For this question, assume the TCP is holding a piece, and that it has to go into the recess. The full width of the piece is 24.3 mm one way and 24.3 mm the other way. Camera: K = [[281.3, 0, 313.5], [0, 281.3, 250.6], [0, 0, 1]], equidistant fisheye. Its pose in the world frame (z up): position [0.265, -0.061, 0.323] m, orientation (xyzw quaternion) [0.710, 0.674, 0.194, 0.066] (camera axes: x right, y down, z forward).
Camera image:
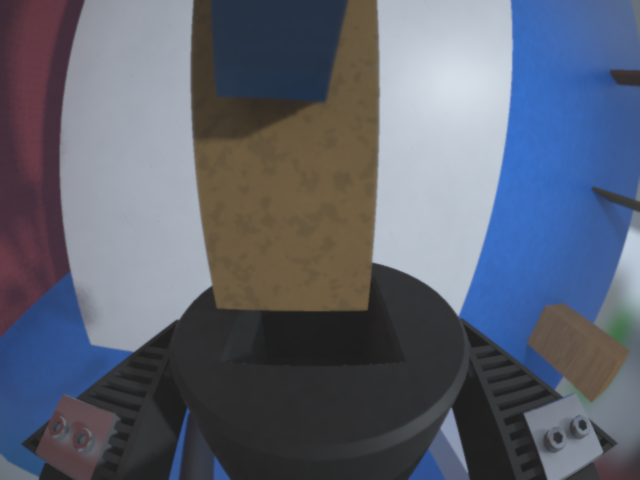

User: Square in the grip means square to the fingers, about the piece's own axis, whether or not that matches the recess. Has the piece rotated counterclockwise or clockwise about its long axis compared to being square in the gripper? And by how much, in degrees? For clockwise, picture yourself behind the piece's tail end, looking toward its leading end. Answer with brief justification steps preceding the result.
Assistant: Across its leading end, its midline runs from (235, 274) to (358, 274)
Square in the fingers, that would run from (235, 274) to (357, 274)
So it's rolled about 0°
=> 0°
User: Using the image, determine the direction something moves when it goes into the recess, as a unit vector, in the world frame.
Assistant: [1.00, 0.00, -0.02]
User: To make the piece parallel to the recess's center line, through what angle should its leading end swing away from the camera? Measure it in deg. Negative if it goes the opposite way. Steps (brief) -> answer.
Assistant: If it were straight, the piece would be seen about 63° from end-on
It's seen about 62° from end-on
Its tail end leans 63 - 62 = 1° towards the camera, so its leading end points away from the camera
=> -1
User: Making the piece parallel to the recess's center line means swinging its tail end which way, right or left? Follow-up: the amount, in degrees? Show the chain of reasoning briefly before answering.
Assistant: Leading end at (295, 274)
30 mm back along its center line: (290, 112)
If it were straight, that would be at (290, 112)
The difference has a component of 0.6 px right
At about 6.02 px/mm, that's 0.6 / 6.02 = 0.1 mm
Its tail end leans asin(0.1 / 30) = 0° that way
=> 0°
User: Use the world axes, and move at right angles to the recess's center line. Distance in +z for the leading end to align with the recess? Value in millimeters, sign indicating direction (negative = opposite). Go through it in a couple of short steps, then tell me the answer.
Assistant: Move right ≈ 3.3 mm, along [0.00, 0.99, 0.14]
Move away from the camera ≈ -0.3 mm, along [-0.02, 0.14, -0.99]
z: 3.3 × 0.14 + -0.3 × -0.99 = 0.8 mm
=> 0.8
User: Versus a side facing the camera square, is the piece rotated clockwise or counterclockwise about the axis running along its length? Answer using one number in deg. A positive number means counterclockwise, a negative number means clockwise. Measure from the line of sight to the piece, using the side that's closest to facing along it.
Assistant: -5
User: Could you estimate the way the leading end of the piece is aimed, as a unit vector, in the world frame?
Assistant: [1.00, 0.00, -0.04]
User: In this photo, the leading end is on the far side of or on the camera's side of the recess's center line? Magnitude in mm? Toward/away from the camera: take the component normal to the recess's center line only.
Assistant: Far side, 0.3 mm
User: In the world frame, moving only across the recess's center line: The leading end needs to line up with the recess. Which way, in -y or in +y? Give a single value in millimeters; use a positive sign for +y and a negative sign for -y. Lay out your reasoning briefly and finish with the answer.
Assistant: Move right ≈ 3.3 mm, along [0.00, 0.99, 0.14]
Move away from the camera ≈ -0.3 mm, along [-0.02, 0.14, -0.99]
y: 3.3 × 0.99 + -0.3 × 0.14 = 3.2 mm
=> 3.2
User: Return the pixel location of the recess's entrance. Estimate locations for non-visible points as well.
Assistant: (313, 311)
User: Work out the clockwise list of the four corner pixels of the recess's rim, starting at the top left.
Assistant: (256, 278), (372, 277), (400, 359), (225, 358)
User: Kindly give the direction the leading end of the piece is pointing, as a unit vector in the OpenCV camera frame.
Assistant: [0.01, 0.92, 0.40]
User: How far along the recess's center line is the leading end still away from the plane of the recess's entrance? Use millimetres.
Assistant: 8.7 mm
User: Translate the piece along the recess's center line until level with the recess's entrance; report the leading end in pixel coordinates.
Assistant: (297, 311)
